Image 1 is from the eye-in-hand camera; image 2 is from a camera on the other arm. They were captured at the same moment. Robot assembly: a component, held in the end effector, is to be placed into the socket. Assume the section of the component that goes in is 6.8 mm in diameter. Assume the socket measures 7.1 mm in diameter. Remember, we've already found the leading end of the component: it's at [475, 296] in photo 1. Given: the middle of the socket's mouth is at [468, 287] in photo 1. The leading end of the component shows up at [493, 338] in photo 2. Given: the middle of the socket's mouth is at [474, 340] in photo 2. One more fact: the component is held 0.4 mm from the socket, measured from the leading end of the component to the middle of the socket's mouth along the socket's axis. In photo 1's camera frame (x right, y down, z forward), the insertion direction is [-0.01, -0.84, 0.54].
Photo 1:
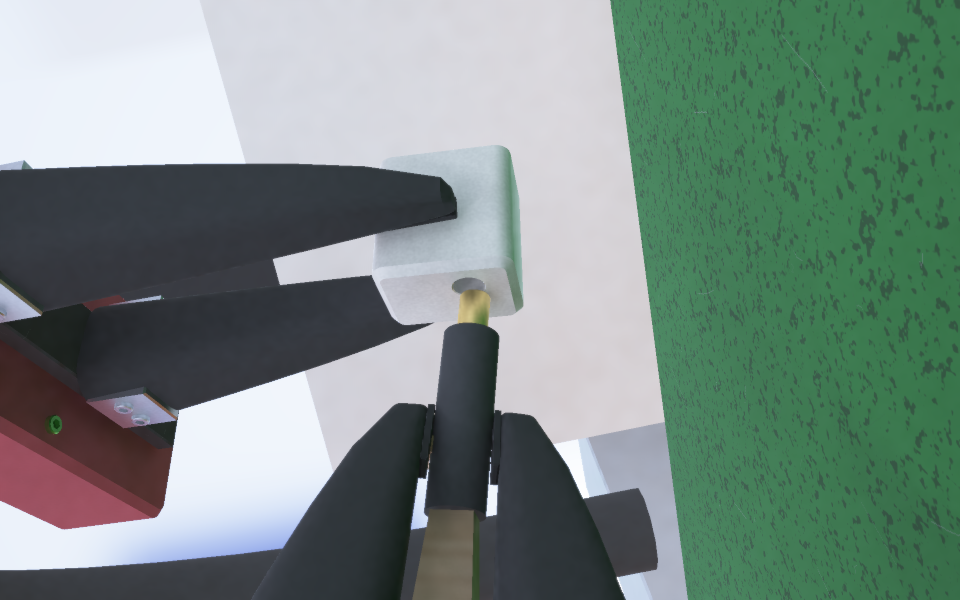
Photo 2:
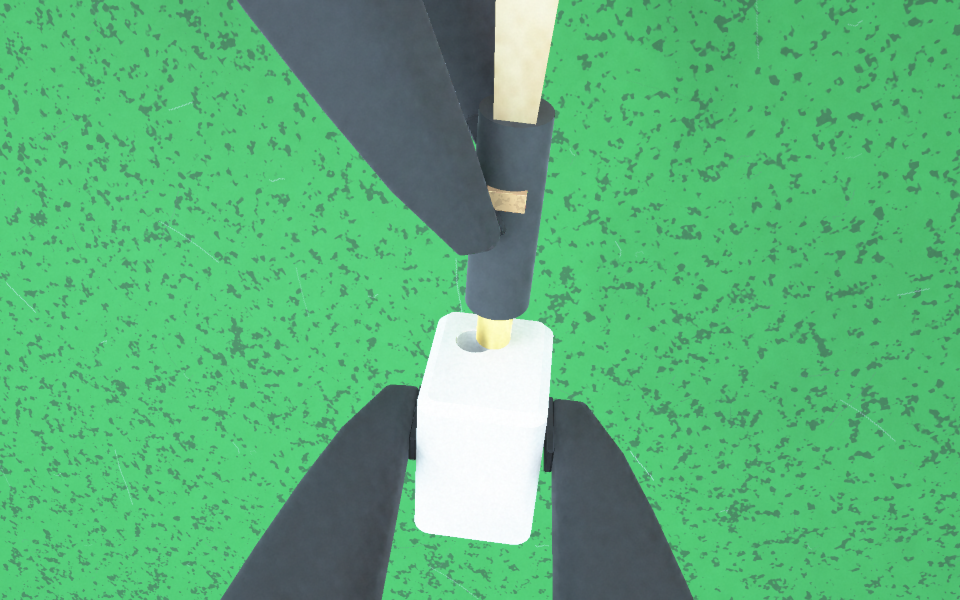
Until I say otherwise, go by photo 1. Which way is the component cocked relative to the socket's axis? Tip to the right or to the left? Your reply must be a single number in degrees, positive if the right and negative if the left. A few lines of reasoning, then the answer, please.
Tip at [475, 296]
50 mm back along its center line: [454, 520]
If it were straight, that would be at [476, 518]
The difference has a component of 21.9 px to the left
At about 5.25 px/mm, that's 21.9 / 5.25 = 4.2 mm
Its back end leans asin(4.2 / 50) = 5° that way, so its tip points to the right
Final answer: +5
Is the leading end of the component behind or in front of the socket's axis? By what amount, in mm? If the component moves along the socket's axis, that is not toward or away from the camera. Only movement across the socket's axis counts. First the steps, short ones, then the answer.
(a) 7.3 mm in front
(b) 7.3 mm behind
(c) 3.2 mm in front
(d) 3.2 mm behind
Photo 1: tip at [475, 296], socket at [468, 287]
Photo 2: tip at [493, 338], socket at [474, 340]
Let g be the gap along the axis, d the offset away from photo 1's camera, and s the offset to the right in photo 1
s ≈ 1.4 mm
In photo 1 it looks 2.2 mm out along the axis: 0.83 g + 0.55 d = 2.2
In photo 2 it looks 3.5 mm across the axis (right is positive): 0.97 d + 0.25 s = 3.5
Solving: g = 0.5 mm, d = 3.2 mm
Final answer: d
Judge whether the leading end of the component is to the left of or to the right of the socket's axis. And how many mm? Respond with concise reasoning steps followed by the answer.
Tip at [475, 296], socket at [468, 287]
Gap along the axis ≈ 0.4 mm
Pushed straight in, it lands at [475, 295]
Its miss has a component of 6.5 px to the right
Scale that way ≈ 4.53 px/mm
Offset = 6.5 / 4.53 = 1.4 mm
Final answer: 1.4 mm right
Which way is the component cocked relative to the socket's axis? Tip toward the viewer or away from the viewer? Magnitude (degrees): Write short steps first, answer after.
If it were straight, the component would be seen about 57° from end-on
It's seen about 59° from end-on
Its back end leans 59 - 57 = 2° away from the viewer, so its tip points toward the viewer
Final answer: 2° toward
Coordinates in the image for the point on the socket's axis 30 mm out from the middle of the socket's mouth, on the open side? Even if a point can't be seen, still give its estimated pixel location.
[468, 412]
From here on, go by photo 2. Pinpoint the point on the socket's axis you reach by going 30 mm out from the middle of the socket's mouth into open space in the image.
[484, 204]
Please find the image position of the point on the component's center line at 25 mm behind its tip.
[504, 233]
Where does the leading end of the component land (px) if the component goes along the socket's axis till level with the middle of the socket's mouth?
[492, 340]
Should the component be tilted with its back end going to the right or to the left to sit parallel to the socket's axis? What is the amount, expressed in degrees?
1° left
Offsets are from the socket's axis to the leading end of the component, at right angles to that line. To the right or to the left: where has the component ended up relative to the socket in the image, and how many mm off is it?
To the right, 3.5 mm
